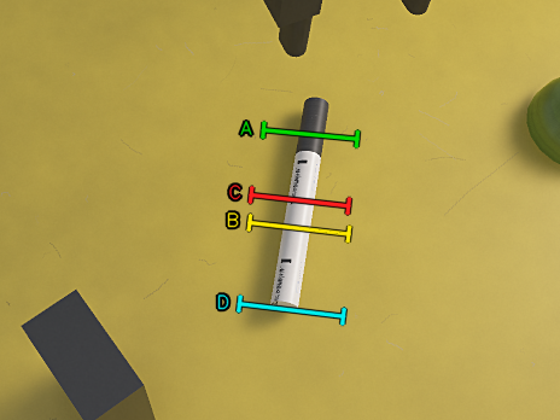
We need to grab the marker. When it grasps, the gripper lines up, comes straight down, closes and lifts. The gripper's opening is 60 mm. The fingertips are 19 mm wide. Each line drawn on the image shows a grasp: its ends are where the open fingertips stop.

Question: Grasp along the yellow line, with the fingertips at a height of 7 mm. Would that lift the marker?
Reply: Yes.
